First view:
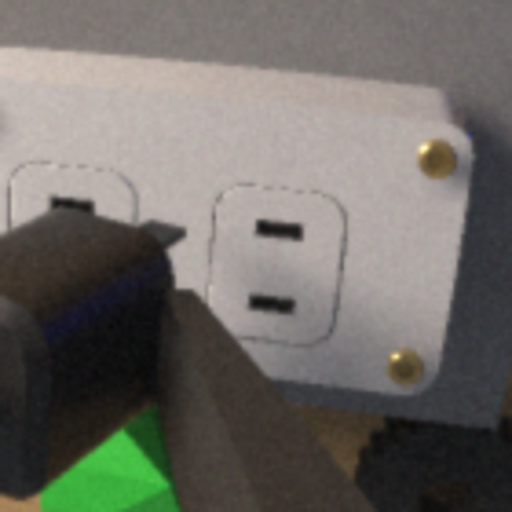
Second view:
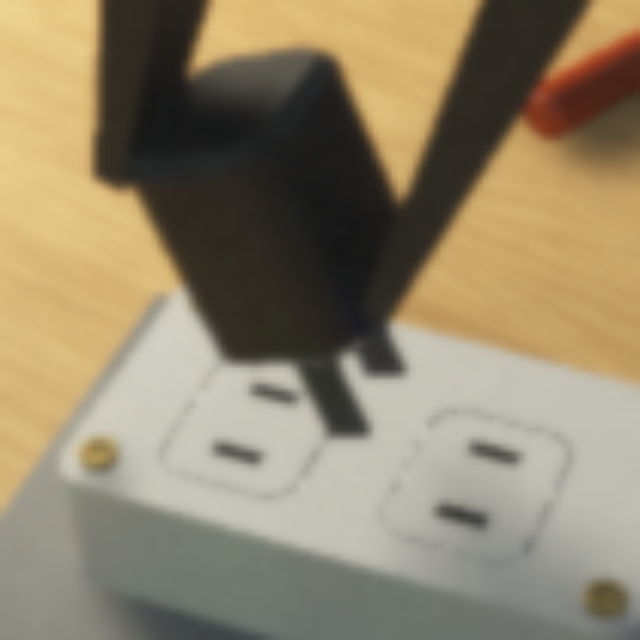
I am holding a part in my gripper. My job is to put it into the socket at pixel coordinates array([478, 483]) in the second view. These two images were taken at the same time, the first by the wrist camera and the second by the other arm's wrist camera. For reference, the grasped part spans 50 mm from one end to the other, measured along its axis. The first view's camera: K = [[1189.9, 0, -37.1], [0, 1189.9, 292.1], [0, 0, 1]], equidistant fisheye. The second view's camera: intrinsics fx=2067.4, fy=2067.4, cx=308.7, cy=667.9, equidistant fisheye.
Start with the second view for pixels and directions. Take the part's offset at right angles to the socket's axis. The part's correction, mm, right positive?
14.6 mm
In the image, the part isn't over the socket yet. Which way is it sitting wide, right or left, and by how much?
Left, 14.6 mm
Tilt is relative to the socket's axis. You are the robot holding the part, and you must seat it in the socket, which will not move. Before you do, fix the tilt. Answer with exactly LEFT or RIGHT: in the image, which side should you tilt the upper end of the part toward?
RIGHT
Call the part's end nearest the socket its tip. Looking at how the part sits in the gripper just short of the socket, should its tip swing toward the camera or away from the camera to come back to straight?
Its tip should swing 8° away from the camera.
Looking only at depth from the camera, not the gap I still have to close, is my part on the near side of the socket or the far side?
It's on the far side.
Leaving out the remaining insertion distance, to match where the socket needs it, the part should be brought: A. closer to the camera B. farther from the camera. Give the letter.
A
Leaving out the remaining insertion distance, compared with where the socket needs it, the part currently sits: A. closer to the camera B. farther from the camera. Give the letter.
B
